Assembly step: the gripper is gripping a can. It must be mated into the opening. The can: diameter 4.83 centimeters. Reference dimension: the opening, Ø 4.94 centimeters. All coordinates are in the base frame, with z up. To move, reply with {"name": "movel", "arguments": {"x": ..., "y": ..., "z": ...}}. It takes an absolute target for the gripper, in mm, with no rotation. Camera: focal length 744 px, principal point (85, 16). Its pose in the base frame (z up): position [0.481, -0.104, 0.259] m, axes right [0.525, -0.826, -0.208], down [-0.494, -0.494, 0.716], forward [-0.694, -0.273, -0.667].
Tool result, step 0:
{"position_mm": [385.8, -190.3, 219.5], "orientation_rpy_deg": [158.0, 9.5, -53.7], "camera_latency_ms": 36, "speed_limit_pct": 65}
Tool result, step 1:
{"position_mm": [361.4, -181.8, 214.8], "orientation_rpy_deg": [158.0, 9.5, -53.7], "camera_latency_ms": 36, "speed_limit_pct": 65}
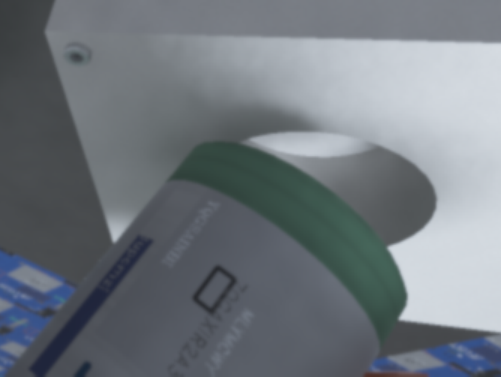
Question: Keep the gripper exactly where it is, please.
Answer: {"name": "movel", "arguments": {"x": 361.4, "y": -181.8, "z": 214.8}}
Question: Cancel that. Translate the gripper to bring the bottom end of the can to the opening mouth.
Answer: {"name": "movel", "arguments": {"x": 355.8, "y": -192.4, "z": 202.3}}
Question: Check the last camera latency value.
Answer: 36 ms
